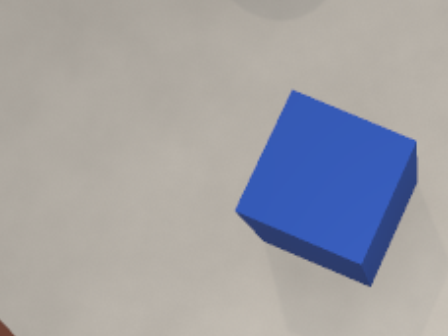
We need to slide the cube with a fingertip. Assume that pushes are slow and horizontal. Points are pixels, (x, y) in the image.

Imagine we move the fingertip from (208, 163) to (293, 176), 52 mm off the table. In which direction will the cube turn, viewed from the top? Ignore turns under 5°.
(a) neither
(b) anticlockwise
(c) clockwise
a

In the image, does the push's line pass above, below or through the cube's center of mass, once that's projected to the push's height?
Through it
